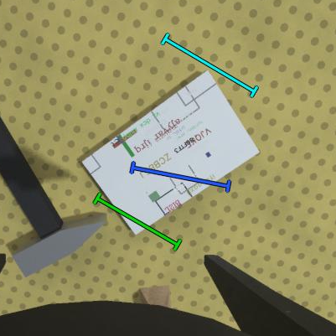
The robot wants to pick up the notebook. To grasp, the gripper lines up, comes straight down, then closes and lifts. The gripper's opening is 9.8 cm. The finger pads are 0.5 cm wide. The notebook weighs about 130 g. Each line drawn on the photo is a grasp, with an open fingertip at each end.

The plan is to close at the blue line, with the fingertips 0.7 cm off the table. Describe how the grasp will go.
A finger hits the notebook on the way in.
